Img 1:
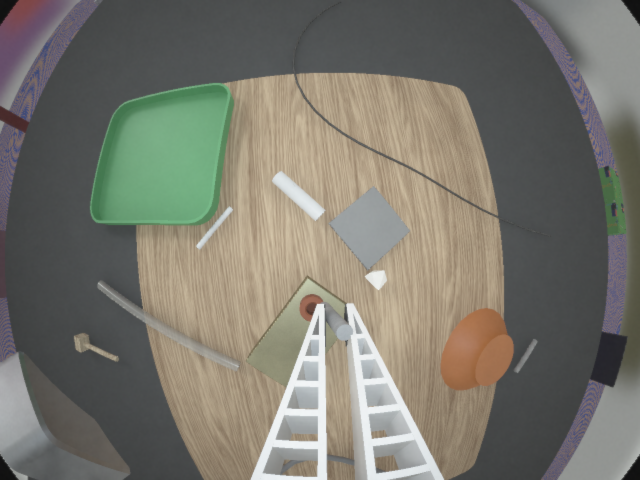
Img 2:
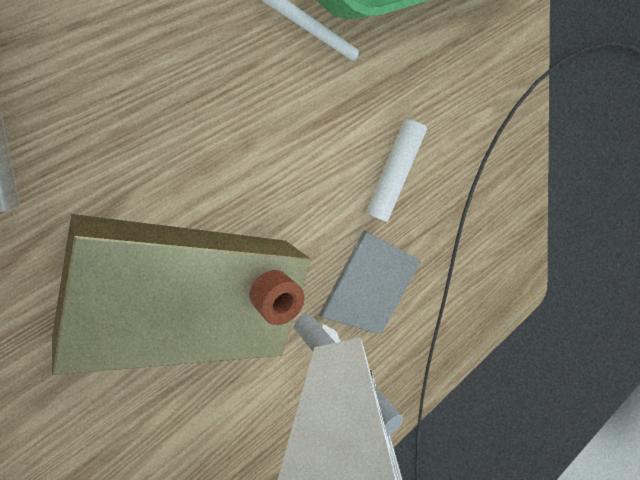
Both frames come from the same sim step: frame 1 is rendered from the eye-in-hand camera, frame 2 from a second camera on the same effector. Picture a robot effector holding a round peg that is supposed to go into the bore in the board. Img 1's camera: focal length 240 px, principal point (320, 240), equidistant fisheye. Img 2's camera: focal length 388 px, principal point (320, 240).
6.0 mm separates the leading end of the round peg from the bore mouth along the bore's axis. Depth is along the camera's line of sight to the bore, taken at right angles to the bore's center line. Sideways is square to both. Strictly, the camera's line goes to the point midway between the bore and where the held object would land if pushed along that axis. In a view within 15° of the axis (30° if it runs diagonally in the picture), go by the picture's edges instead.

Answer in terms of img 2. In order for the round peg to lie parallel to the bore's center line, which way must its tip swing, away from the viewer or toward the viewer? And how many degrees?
5.3 degrees away
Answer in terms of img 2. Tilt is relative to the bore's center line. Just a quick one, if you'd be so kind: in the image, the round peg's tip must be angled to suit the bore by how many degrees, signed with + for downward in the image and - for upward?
+3.4°
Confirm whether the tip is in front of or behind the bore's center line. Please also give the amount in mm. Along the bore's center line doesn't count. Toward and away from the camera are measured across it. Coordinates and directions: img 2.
7.4 mm behind
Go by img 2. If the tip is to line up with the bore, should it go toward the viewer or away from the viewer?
toward
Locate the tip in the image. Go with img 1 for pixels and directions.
(324, 307)
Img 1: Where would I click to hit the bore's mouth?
(312, 309)
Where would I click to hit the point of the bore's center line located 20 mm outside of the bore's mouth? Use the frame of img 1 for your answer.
(314, 317)
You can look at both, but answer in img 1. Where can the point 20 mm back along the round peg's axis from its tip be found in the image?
(331, 316)
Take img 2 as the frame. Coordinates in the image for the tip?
(303, 323)
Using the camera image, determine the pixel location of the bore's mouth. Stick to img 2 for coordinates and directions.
(284, 304)
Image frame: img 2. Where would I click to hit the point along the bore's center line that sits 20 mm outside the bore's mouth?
(313, 333)
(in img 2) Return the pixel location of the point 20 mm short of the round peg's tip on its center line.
(335, 359)
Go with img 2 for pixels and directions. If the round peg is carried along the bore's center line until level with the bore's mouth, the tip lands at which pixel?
(295, 314)
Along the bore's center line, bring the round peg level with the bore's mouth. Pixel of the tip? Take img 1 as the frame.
(323, 305)
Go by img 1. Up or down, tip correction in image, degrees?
Down 1.6°
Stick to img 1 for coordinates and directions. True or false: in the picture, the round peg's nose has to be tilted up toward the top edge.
False
